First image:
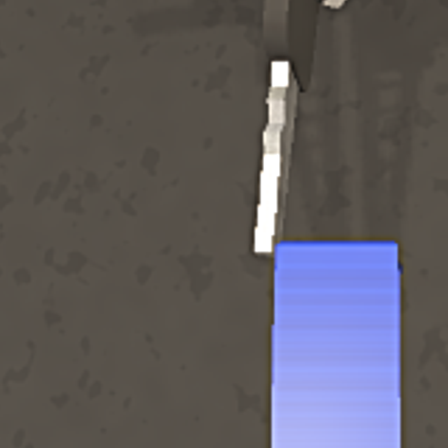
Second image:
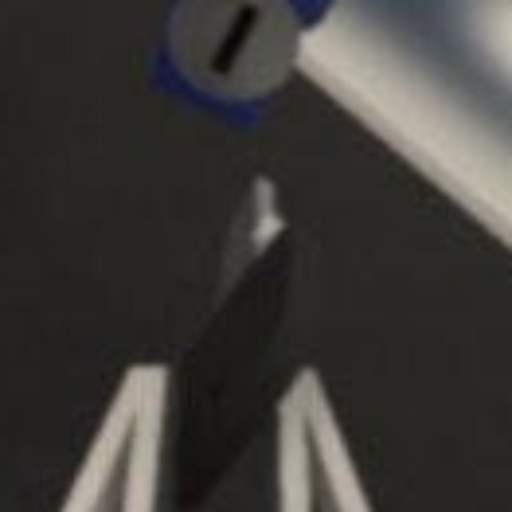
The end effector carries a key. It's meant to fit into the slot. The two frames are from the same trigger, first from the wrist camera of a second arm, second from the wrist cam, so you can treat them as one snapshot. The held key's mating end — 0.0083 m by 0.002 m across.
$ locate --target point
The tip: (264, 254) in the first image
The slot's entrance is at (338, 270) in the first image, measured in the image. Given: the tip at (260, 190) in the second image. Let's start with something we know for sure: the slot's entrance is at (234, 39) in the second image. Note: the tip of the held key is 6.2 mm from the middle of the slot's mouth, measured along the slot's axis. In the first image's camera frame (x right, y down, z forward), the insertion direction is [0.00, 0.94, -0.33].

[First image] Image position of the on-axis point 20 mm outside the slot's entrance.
(339, 109)
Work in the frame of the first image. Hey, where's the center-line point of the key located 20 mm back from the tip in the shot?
(281, 105)
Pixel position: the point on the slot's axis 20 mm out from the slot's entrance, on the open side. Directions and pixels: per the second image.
(225, 122)
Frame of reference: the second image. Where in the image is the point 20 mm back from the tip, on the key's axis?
(248, 275)
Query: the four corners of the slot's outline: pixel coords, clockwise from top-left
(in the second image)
(242, 1), (262, 10), (227, 76), (208, 67)
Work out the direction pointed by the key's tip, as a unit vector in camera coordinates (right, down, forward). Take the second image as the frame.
[0.04, -0.40, 0.92]
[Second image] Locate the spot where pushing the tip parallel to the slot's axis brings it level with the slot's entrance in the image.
(261, 163)
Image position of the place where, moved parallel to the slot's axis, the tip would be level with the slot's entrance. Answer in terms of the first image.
(263, 302)
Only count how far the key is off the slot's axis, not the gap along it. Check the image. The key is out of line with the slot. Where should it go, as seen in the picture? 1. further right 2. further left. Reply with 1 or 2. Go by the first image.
1
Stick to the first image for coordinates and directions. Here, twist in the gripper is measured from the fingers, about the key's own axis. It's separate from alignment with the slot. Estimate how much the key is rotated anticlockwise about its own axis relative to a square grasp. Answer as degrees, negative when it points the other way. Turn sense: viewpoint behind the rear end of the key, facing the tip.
-32
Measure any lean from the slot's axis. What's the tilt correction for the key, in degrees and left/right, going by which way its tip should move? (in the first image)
5° right
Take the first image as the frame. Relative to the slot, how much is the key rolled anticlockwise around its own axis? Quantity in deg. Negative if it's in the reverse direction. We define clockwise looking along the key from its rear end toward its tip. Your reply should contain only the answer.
-6
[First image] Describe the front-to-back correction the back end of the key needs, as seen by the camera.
Leaning away from the camera
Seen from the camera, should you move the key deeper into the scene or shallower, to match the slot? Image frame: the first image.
Shallower
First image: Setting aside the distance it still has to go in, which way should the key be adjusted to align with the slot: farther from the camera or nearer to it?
Nearer
